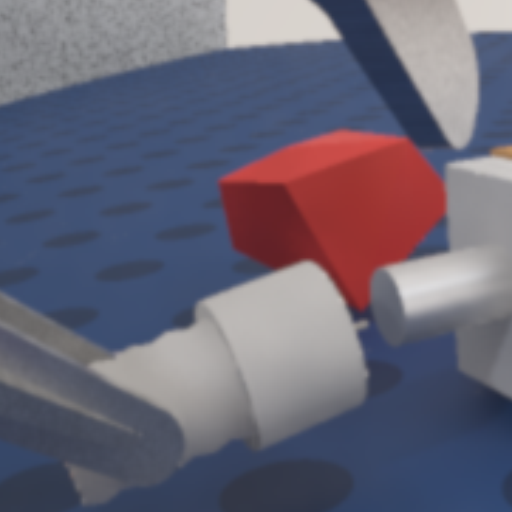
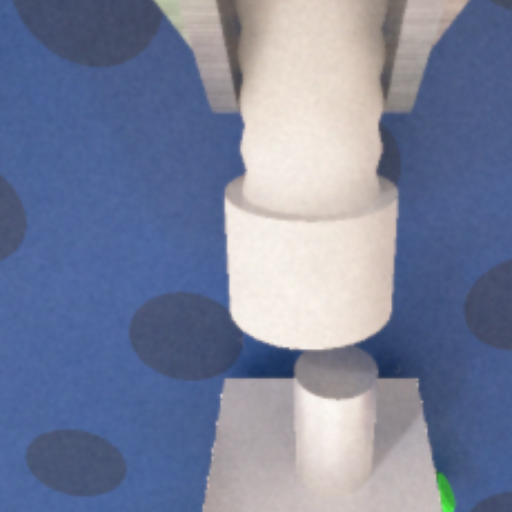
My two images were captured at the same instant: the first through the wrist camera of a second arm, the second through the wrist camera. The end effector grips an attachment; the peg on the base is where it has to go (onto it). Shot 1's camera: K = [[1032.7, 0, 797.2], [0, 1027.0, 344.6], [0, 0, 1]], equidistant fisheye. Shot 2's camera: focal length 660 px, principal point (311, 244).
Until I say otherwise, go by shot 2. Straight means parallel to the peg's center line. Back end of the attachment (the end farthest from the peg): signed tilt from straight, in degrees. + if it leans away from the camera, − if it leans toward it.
7°
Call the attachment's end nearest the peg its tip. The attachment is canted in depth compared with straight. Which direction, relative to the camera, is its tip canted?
Toward the camera
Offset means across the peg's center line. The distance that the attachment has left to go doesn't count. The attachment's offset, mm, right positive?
-4 mm
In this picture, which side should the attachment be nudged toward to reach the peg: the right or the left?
It should be nudged toward the right.
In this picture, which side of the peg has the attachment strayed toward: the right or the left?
It has strayed toward the left.
